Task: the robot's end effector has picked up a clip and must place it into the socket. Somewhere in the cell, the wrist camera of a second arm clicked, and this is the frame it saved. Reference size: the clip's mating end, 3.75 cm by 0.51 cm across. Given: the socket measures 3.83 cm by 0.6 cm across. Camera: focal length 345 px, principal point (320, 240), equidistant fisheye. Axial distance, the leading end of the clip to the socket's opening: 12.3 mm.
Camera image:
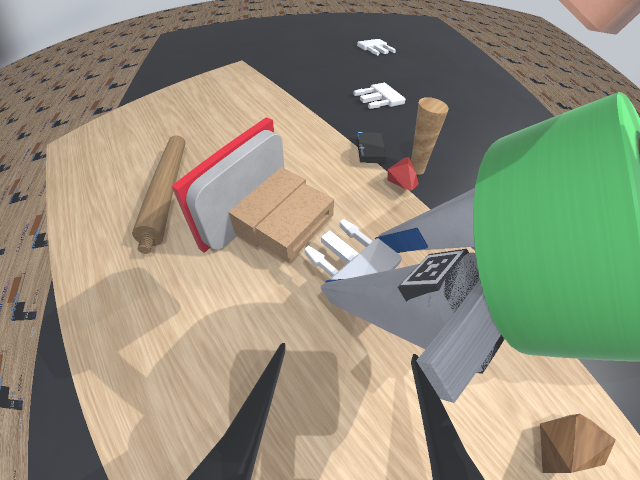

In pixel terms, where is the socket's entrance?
(311, 230)
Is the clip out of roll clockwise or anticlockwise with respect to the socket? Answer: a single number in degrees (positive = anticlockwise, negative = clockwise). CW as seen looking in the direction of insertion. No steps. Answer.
-1
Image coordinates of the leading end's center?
(324, 235)
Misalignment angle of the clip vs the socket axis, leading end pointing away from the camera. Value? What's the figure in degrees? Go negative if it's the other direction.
+4
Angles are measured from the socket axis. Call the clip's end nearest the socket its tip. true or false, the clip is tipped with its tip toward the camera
false
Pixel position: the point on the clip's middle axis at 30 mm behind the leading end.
(361, 265)
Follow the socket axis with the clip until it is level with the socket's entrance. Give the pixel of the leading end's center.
(308, 226)
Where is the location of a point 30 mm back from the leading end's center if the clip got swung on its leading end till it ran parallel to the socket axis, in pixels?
(366, 260)
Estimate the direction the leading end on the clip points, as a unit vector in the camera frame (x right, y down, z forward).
[-0.70, -0.59, 0.40]
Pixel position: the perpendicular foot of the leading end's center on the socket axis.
(327, 239)
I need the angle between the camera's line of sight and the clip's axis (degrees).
66°
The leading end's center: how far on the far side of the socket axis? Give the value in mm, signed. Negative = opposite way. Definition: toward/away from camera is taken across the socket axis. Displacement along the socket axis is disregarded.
-8
